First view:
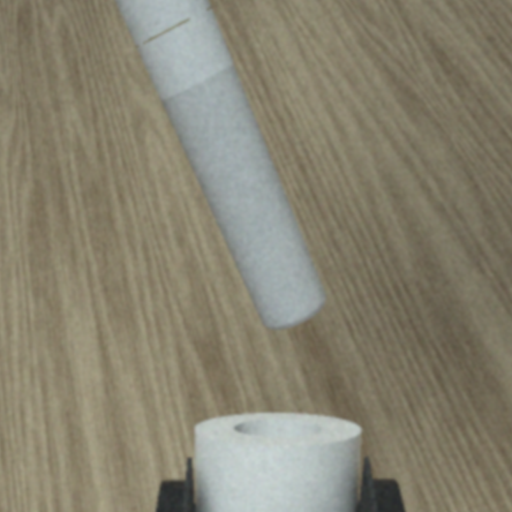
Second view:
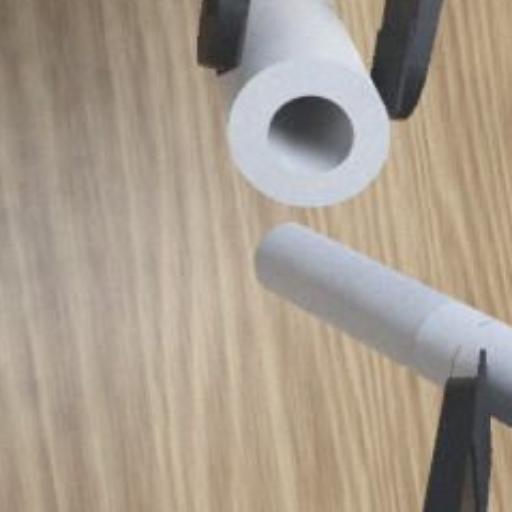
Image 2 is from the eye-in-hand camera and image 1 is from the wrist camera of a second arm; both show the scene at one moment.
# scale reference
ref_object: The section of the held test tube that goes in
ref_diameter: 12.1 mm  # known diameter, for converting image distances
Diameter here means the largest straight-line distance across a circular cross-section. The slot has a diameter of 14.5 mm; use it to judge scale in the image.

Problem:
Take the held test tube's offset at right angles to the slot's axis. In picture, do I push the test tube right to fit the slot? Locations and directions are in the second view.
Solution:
Yes

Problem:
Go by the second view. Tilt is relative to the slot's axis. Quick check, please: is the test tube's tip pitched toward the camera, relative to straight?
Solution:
No

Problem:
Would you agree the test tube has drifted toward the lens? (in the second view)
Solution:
No

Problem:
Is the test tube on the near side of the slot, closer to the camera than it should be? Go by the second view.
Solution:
No

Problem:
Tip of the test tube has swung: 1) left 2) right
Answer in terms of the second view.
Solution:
1

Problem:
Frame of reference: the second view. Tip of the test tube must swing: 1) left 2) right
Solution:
2
